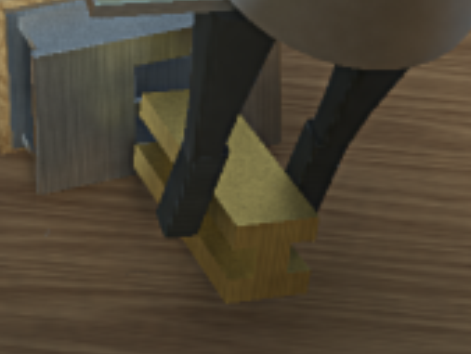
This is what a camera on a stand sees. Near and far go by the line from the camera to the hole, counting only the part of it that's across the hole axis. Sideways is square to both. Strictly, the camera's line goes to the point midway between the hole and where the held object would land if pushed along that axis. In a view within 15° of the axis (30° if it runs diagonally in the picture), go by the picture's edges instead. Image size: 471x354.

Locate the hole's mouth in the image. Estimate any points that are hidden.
(181, 99)
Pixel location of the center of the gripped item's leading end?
(175, 126)
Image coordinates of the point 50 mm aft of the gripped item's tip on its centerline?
(241, 217)
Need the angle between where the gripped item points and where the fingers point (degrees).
68.8°
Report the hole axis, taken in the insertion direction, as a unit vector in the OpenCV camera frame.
[-0.32, -0.35, 0.88]
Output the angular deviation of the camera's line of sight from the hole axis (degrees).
37.0°
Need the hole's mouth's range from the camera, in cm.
68.9 cm
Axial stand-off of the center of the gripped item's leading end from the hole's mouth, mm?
9 mm
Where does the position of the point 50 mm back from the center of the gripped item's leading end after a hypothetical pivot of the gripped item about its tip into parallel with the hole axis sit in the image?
(238, 215)
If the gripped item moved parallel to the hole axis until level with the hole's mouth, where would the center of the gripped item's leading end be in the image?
(165, 111)
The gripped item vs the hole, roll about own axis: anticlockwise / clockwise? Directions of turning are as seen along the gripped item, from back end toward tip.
clockwise
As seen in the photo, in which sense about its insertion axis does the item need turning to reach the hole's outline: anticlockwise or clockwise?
anticlockwise
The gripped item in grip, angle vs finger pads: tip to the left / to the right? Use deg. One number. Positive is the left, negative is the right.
1.7
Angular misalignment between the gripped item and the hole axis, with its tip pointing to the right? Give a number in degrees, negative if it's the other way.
-0.4
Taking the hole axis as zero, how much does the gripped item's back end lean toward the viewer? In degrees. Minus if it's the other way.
-1.2
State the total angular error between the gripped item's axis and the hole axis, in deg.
1.2°
